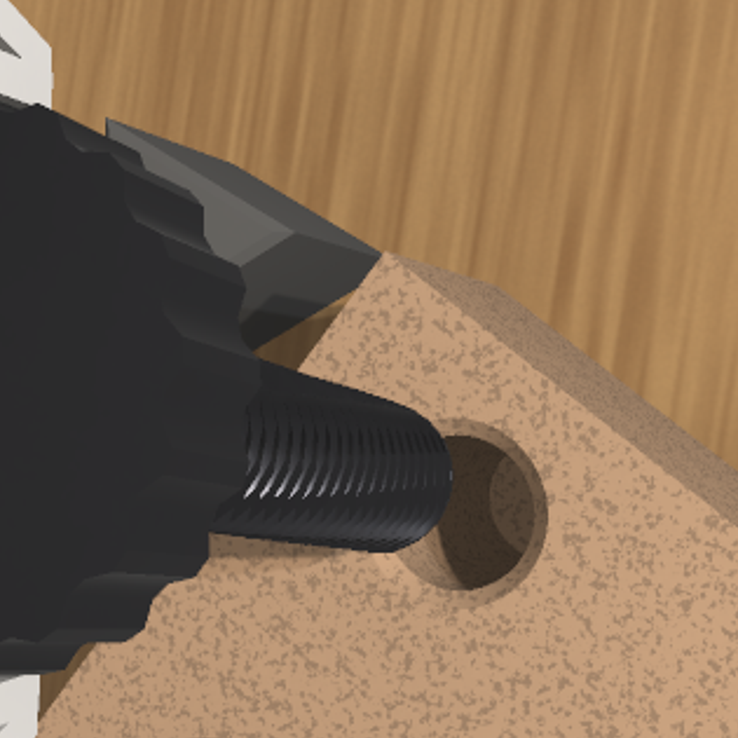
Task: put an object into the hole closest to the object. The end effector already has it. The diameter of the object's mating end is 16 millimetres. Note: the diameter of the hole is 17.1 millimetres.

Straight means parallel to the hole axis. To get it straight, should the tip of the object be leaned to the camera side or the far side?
Lean it 3.3° to the far side.
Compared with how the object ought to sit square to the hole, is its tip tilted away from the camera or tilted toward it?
Toward it
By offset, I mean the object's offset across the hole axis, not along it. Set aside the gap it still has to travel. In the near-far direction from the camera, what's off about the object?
It's too far from the camera.
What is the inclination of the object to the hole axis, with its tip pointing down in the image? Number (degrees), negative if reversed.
6.4
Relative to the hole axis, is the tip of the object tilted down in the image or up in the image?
down
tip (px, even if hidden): (385, 477)
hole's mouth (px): (453, 513)
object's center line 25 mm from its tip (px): (283, 456)
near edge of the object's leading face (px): (450, 469)
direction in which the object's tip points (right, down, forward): [0.45, 0.13, 0.88]
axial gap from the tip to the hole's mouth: 9.7 mm
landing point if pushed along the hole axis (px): (412, 475)
